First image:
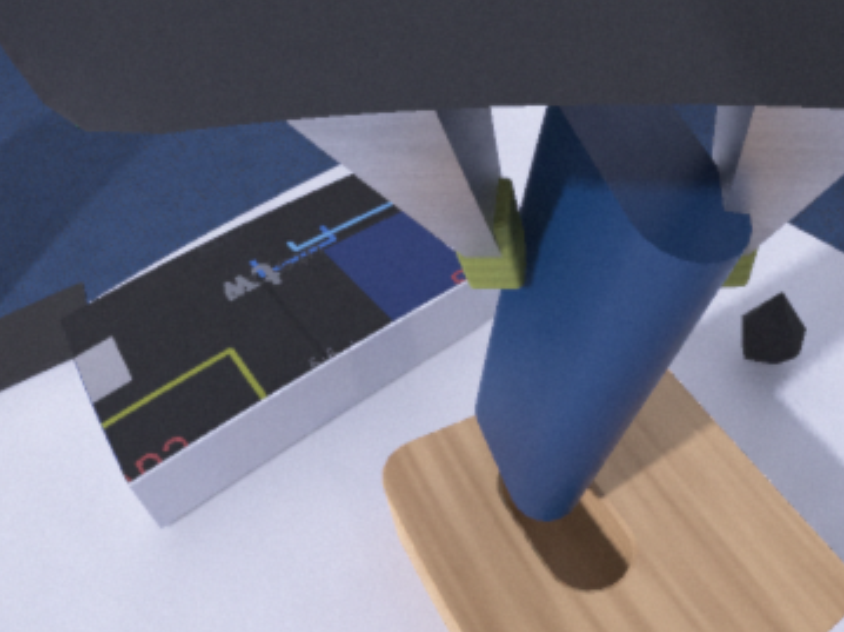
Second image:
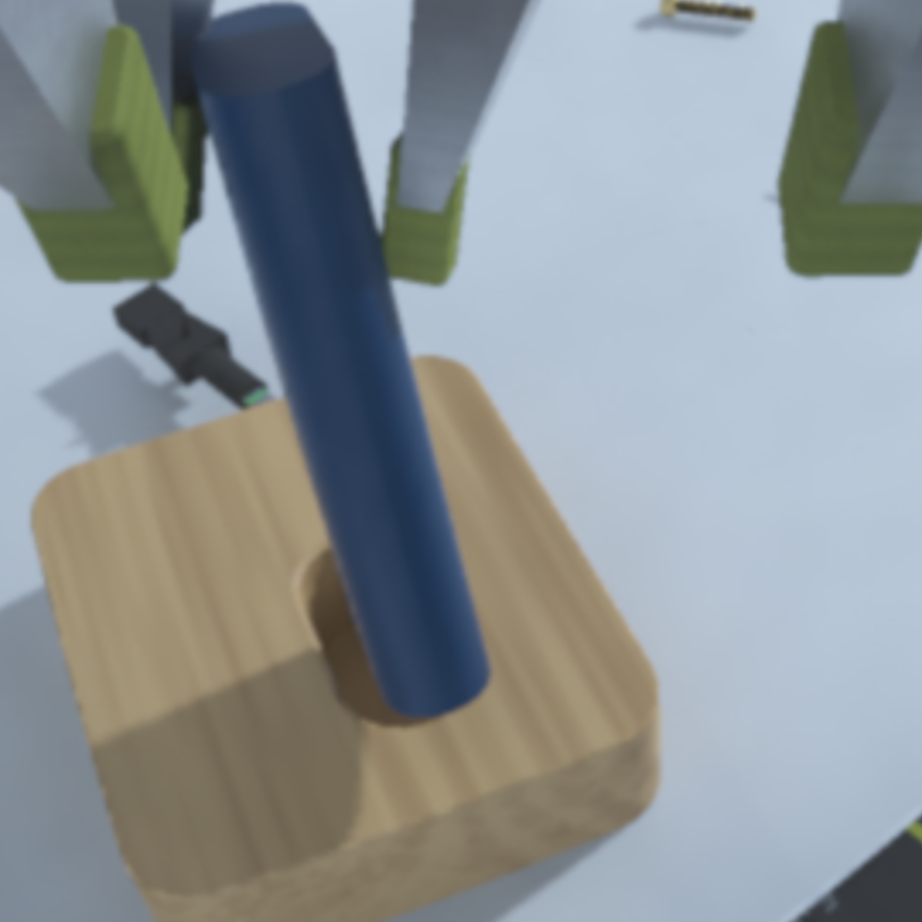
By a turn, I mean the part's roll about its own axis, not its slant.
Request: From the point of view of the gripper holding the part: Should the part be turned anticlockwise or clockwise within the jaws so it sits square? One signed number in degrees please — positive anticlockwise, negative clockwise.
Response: -28

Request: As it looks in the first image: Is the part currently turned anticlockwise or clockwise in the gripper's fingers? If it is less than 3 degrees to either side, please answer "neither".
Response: anticlockwise
